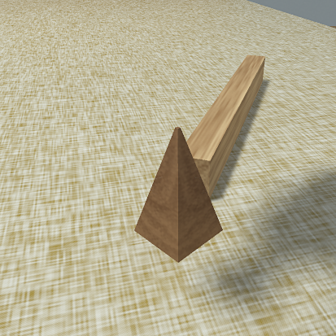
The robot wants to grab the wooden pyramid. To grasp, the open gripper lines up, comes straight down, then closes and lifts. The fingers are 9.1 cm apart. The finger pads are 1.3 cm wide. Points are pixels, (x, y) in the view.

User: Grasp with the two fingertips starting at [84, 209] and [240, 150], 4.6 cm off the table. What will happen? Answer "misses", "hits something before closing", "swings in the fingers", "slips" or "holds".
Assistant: holds
